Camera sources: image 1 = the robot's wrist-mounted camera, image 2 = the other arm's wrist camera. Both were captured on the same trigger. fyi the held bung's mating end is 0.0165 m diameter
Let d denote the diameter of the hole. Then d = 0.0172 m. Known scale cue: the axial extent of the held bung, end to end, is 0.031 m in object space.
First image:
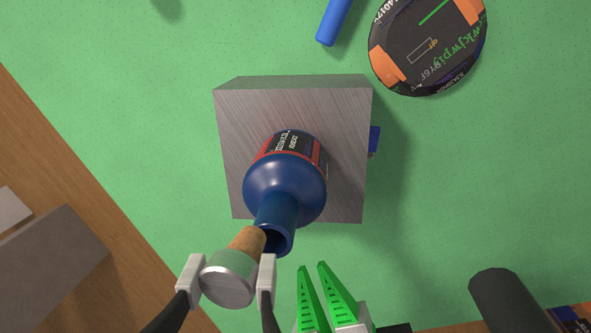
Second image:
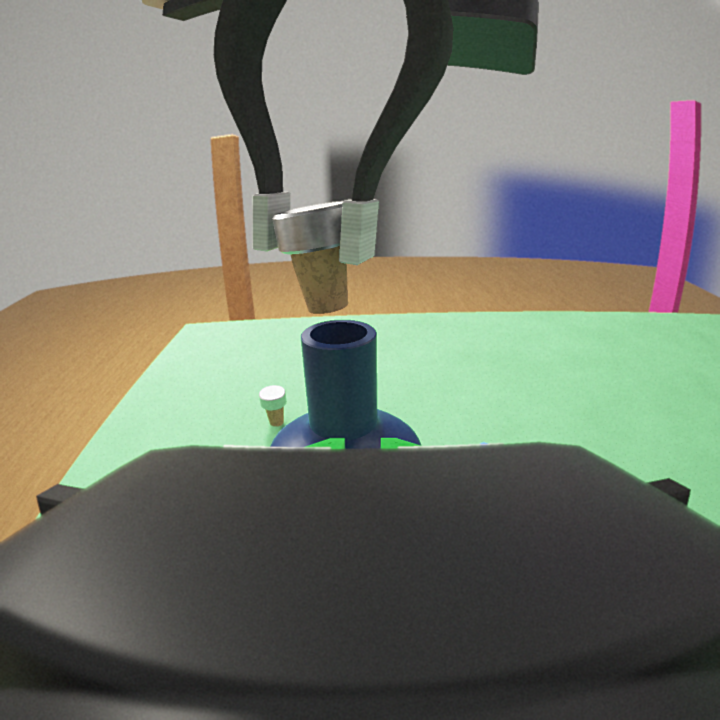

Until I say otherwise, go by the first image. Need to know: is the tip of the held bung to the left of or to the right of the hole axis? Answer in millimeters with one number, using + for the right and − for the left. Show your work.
Tip at [253, 235], hole at [270, 242]
Gap along the axis ≈ 4.9 mm
Pushed straight in, it lands at [255, 229]
Its miss has a component of 17.7 px to the left
Scale that way ≈ 2.01 px/mm
Offset = 17.7 / 2.01 = 8.8 mm
So: -8.8

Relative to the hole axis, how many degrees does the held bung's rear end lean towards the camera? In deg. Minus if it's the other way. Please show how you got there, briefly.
If it were straight, the held bung would be seen about 42° from end-on
It's seen about 47° from end-on
Its rear end leans 47 - 42 = 5° further from the camera, so its tip points nearer to the camera
So: -5

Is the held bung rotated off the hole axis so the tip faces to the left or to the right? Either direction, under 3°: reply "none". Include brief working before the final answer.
Tip at [253, 235]
30 mm back along its center line: [225, 287]
If it were straight, that would be at [234, 287]
The difference has a component of 8.2 px to the left
At about 2.6 px/mm, that's 8.2 / 2.6 = 3.2 mm
Its rear end leans asin(3.2 / 30) = 6° that way, so its tip points to the right
So: Right

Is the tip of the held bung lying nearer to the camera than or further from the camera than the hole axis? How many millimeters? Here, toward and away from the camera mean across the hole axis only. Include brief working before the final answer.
The first image: tip at [253, 235], hole at [270, 242]
The second image: tip at [328, 306], hole at [338, 332]
Let g be the gap along the axis, d the offset away from the first image's camera, and s the offset to the right in the first image
s ≈ -8.8 mm
In the first image it looks -0.7 mm out along the axis: 0.68 g + 0.74 d + 0.03 s = -0.7
In the second image it looks 8.2 mm out along the axis: 0.92 g - 0.28 d - 0.26 s = 8.2
Solving: g = 4.9 mm, d = -5.1 mm
So: Nearer, 5.1 mm
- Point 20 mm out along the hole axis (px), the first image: [261, 273]
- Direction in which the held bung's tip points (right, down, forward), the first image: [0.23, -0.46, 0.86]
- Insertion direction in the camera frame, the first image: [0.11, -0.44, 0.89]
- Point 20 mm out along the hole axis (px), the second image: [335, 266]
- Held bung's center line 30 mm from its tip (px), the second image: [310, 212]
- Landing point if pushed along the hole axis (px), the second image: [329, 321]
